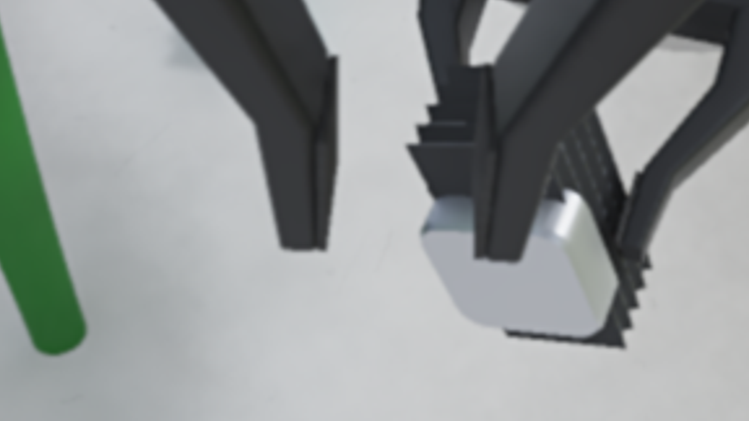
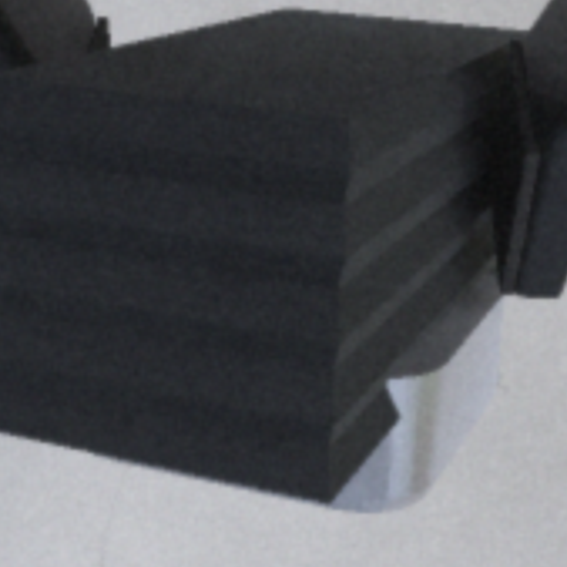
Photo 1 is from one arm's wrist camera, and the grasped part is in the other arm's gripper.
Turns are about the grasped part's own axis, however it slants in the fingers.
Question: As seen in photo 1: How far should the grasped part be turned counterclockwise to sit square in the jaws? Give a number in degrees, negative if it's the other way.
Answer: -20.0
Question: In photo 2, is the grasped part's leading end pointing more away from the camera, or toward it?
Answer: Away
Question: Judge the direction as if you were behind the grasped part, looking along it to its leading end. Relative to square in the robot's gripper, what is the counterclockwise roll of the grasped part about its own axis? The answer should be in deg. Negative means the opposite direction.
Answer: -20.0
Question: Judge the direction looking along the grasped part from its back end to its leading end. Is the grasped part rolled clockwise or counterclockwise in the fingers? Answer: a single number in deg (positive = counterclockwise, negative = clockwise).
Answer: -20.0
